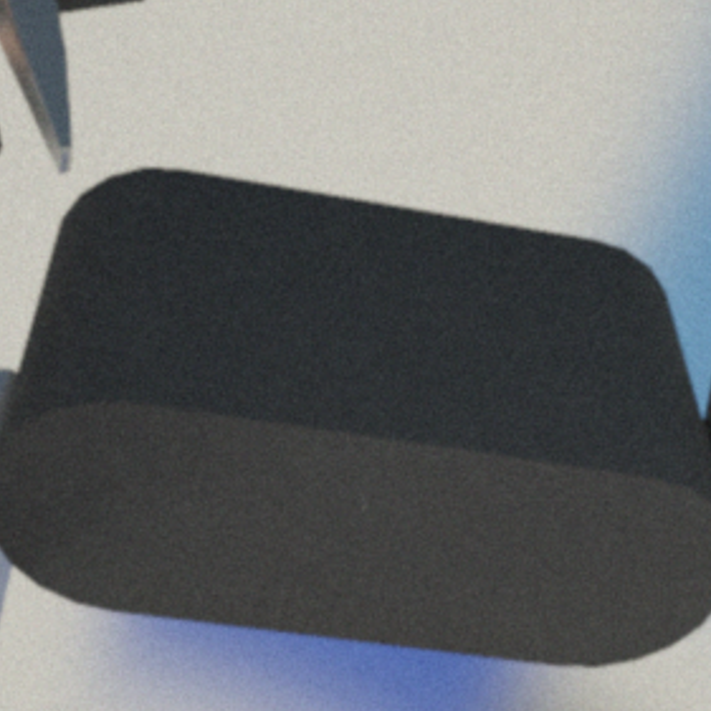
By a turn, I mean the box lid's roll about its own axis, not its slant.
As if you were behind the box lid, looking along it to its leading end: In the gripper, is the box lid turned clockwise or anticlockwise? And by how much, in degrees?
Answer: clockwise, 12.1°

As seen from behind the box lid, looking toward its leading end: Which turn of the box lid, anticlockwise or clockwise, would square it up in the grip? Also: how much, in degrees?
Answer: anticlockwise, 12.1°
